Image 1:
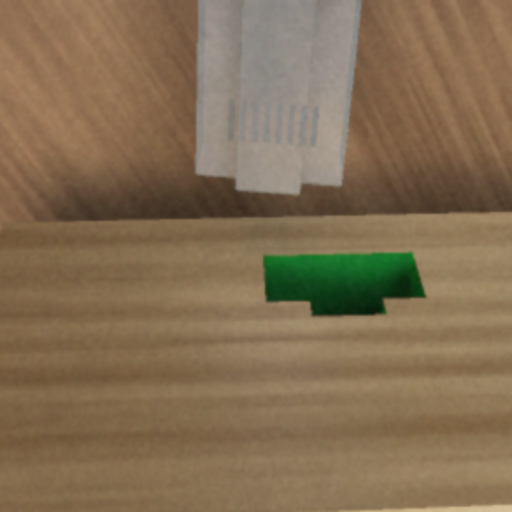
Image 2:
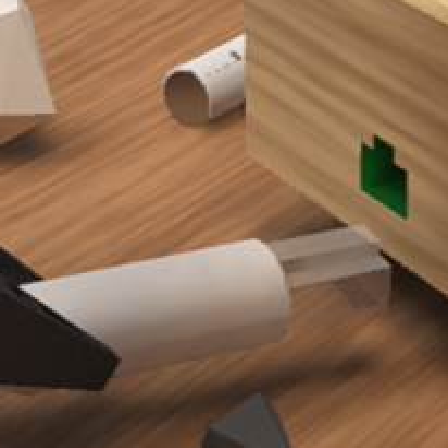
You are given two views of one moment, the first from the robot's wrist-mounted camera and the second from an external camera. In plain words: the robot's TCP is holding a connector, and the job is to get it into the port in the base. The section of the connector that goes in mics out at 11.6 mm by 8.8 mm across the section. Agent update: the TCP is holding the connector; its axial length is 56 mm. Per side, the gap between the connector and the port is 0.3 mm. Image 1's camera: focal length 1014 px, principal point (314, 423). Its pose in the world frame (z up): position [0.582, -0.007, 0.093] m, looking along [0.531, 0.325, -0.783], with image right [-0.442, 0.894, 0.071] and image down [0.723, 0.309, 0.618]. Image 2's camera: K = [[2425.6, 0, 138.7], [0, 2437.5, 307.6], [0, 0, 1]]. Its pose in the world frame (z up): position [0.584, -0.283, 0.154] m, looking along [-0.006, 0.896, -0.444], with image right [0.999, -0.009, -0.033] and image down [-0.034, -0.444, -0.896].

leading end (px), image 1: (270, 165)
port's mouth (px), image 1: (342, 276)
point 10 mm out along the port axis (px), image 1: (346, 154)
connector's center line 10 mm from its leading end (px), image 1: (278, 41)
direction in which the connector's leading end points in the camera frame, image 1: [-0.09, 0.78, 0.61]
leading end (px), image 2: (371, 268)
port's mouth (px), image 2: (383, 180)
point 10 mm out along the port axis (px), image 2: (319, 195)
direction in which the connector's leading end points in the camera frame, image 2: [0.93, -0.19, 0.32]
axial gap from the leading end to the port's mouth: 5 mm
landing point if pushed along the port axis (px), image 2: (402, 260)
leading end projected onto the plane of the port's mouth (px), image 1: (271, 220)

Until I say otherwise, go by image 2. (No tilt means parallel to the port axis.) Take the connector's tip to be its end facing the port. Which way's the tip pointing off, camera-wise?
Toward the camera.

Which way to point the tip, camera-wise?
Away from the camera.

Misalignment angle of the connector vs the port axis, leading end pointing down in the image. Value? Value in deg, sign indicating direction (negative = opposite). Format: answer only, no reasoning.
2

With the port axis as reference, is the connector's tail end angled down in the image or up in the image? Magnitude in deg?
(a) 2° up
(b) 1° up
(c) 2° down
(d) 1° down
a

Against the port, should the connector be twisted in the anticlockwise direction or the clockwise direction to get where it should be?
anticlockwise

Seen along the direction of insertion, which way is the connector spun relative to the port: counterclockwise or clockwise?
It's spun clockwise.
